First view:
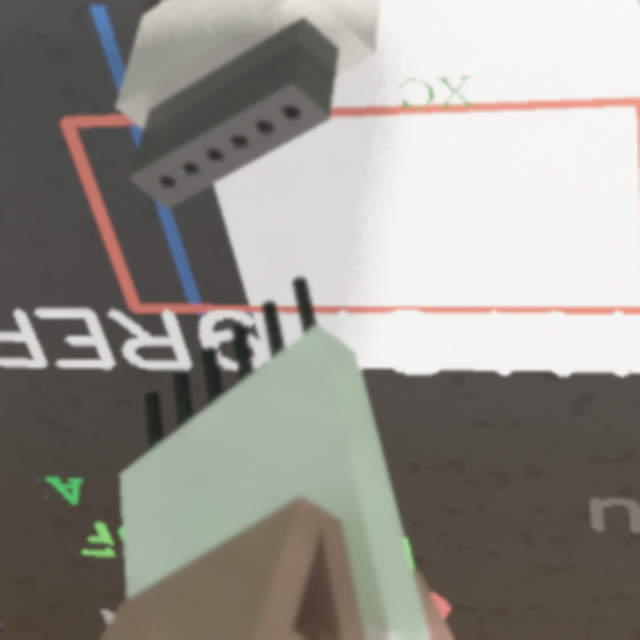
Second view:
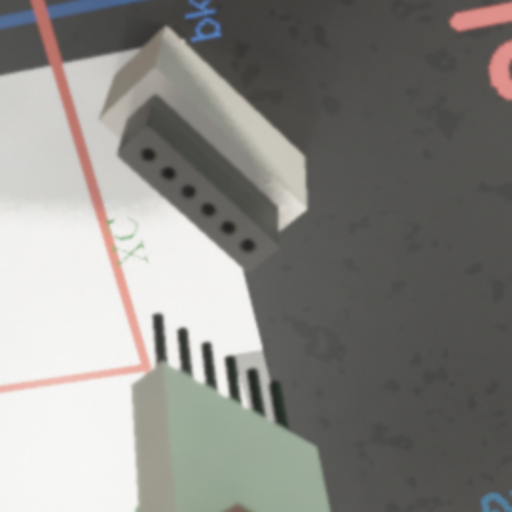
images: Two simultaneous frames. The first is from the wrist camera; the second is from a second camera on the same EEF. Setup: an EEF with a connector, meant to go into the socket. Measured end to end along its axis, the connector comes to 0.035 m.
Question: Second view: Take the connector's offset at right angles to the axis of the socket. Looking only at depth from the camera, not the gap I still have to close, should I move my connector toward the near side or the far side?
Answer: Toward the near side.
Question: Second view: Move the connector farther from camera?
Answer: No
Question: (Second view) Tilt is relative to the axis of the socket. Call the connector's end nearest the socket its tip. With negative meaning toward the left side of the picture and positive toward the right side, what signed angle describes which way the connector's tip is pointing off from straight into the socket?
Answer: -10.3°
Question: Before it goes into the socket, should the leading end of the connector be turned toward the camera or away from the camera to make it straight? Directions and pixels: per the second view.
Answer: away
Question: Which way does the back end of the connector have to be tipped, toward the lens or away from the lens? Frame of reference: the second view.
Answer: Toward the lens
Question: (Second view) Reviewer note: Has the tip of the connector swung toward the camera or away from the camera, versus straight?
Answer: The tip has swung 14.2° toward the camera.
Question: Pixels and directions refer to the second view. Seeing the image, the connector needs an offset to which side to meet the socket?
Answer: The left
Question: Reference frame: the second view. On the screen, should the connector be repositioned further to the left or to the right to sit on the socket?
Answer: It should be repositioned further to the left.
